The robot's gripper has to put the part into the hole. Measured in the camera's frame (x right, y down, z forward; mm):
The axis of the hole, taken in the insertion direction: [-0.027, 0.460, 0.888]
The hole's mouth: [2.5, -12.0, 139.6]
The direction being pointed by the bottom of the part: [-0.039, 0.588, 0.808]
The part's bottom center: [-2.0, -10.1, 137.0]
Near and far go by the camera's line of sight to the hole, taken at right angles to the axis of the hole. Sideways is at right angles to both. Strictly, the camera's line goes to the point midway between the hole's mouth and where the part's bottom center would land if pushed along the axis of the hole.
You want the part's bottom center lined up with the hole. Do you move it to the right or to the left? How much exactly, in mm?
right, 4.4 mm

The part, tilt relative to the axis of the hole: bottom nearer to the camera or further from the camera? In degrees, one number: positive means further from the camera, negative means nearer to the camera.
-9

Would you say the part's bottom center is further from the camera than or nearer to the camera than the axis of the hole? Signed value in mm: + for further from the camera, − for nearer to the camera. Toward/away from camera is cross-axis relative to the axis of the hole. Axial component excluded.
-3.1
